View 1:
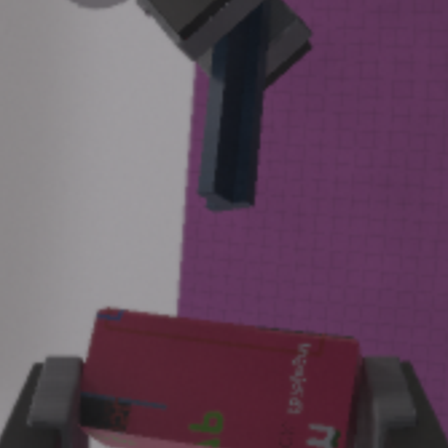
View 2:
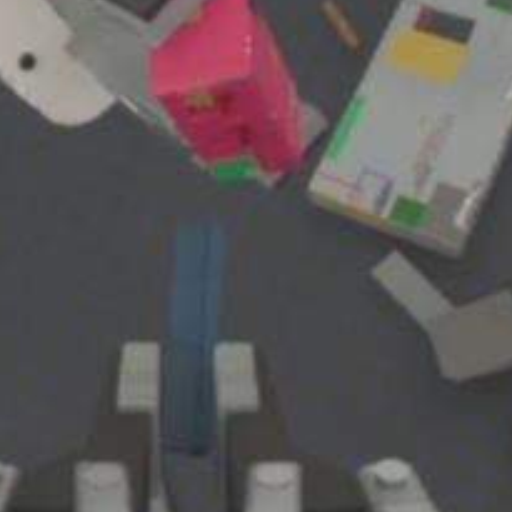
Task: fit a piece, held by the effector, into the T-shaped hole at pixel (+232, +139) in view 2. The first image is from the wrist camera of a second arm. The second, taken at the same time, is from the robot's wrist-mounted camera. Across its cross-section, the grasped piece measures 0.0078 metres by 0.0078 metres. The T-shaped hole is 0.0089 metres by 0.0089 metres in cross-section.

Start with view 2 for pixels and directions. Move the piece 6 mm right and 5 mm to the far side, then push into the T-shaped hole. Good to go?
No. Swing the piece's rear end 4° right and 3° to the far side, pivoting on its tip. Turn it 25° counterclockwise, as seen from its rear end. Then make that move, and push it straight in.
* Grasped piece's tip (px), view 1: (219, 201)
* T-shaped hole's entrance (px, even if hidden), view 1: (246, 338)
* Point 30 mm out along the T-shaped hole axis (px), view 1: (276, 161)
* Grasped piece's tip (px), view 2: (198, 229)
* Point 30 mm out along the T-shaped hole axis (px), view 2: (236, 292)
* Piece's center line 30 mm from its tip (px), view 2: (187, 396)
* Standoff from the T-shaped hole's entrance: 20 mm
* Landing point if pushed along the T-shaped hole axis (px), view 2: (197, 126)
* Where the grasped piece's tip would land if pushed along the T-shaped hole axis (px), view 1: (195, 324)

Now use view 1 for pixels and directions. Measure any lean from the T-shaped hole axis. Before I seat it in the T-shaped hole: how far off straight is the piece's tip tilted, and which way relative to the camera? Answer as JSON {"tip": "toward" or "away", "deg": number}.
{"tip": "away", "deg": 2}
